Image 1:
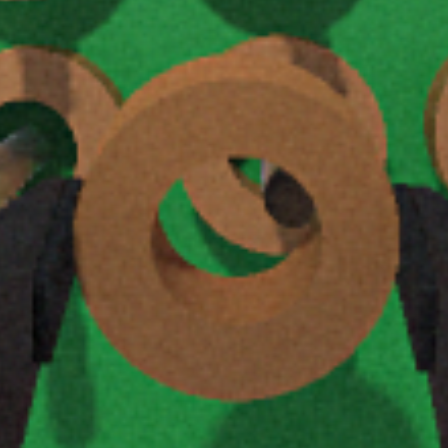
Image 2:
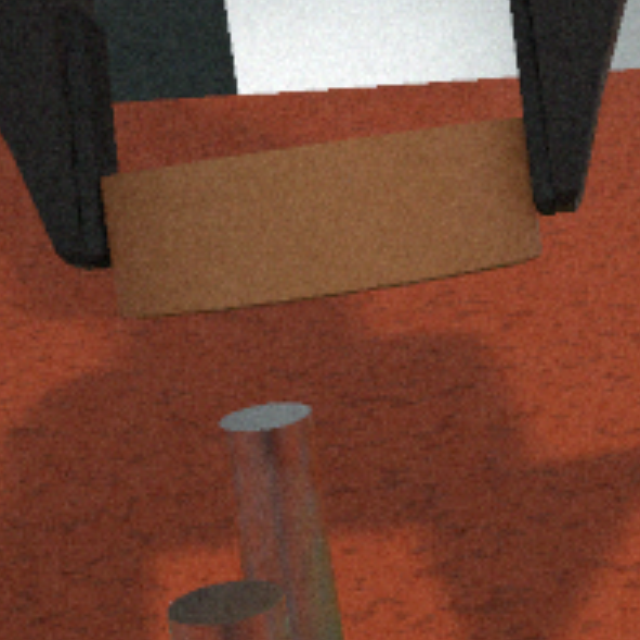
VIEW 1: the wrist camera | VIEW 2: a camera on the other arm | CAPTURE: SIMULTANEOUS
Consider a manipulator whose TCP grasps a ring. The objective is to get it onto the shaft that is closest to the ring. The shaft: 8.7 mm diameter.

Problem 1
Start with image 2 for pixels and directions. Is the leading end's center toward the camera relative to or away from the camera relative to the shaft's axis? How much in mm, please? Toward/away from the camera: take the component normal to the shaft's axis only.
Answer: toward, 3 mm
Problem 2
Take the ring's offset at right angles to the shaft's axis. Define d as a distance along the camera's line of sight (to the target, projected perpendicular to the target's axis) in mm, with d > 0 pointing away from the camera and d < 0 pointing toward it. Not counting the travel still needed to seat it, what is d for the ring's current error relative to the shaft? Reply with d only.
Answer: -3
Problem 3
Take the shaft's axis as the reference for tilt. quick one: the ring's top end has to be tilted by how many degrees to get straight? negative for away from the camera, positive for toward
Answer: +10°
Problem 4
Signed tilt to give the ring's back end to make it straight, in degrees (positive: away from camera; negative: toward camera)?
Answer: -10°
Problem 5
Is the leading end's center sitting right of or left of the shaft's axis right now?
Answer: right
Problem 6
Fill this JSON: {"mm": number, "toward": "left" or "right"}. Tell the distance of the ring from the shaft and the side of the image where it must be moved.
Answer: {"mm": 8, "toward": "left"}
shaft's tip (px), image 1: (293, 196)
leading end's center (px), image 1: (235, 200)
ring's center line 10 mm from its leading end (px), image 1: (236, 231)
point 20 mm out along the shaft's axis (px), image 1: (301, 229)
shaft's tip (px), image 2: (265, 416)
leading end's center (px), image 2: (332, 285)
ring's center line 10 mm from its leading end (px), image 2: (317, 177)
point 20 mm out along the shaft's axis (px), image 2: (234, 207)
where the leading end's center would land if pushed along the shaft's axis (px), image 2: (350, 411)
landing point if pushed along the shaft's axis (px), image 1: (236, 182)
